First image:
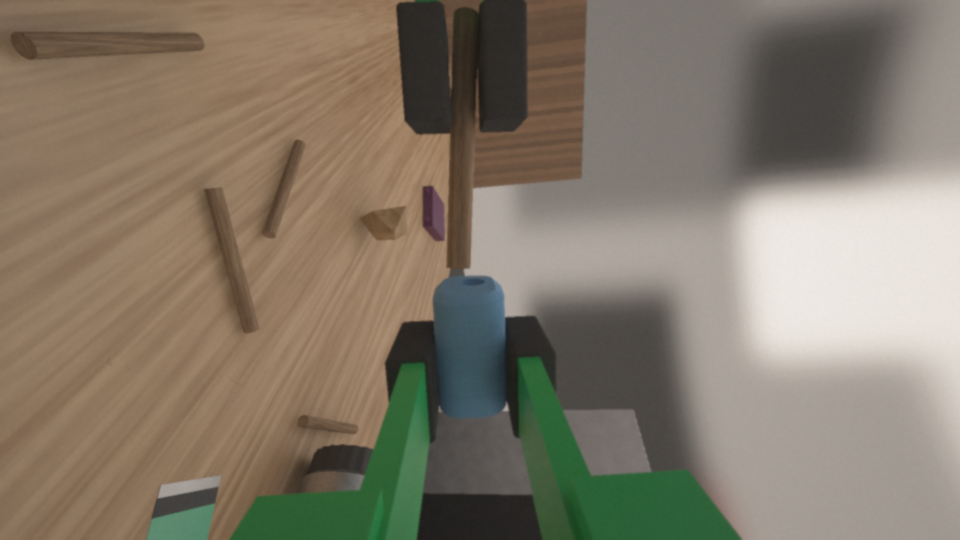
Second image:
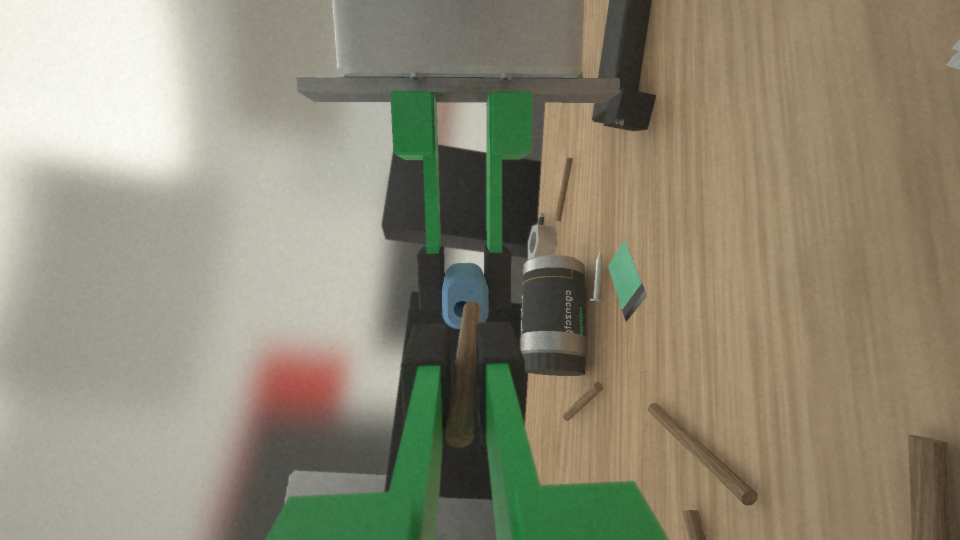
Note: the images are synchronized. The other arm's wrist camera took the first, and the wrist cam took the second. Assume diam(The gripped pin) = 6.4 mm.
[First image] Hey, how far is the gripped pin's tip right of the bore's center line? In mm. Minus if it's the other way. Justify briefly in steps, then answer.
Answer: Tip at (458, 268), bore at (472, 281)
Gap along the axis ≈ 4.3 mm
Pushed straight in, it lands at (459, 283)
Its miss has a component of 13.7 px left
Scale that way ≈ 3.73 px/mm
Offset = 13.7 / 3.73 = 3.7 mm
So: -3.7
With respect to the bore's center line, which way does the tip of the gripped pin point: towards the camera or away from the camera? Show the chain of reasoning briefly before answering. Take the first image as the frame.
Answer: If it were straight, the gripped pin would be seen about 76° from end-on
It's seen about 86° from end-on
Its rear end leans 86 - 76 = 10° away from the camera, so its tip points towards the camera
So: towards
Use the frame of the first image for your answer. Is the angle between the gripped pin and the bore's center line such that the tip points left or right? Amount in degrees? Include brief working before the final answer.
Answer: Tip at (458, 268)
50 mm back along its center line: (464, 72)
If it were straight, that would be at (448, 58)
The difference has a component of 15.6 px right
At about 4.12 px/mm, that's 15.6 / 4.12 = 3.8 mm
Its rear end leans asin(3.8 / 50) = 4° that way, so its tip points left
So: 4° left
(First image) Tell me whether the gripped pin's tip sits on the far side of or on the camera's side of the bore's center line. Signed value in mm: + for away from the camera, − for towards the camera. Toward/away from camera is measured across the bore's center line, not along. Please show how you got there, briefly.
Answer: The first image: tip at (458, 268), bore at (472, 281)
The second image: tip at (471, 308), bore at (462, 309)
Let g be the gap along the axis, d the offset away from the first image's camera, and s the offset to the right in the first image
s ≈ -3.7 mm
In the first image it looks 3.8 mm out along the axis: 0.96 g + 0.28 d + 0.01 s = 3.8
In the second image it looks -0.1 mm out along the axis: 0.28 g + 0.96 d + 0.01 s = -0.1
Solving: g = 4.4 mm, d = -1.3 mm
So: -1.3
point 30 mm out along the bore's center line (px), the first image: (468, 166)
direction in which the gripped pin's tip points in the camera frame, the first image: [-0.03, 1.00, 0.07]
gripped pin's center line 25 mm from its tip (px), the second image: (468, 343)
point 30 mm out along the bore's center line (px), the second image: (462, 335)
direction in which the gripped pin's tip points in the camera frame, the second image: [0.02, -0.35, 0.94]
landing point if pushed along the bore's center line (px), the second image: (471, 305)
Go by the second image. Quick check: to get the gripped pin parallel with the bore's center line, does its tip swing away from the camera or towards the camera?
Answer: away
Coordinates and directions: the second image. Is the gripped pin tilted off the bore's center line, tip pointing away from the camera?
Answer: no
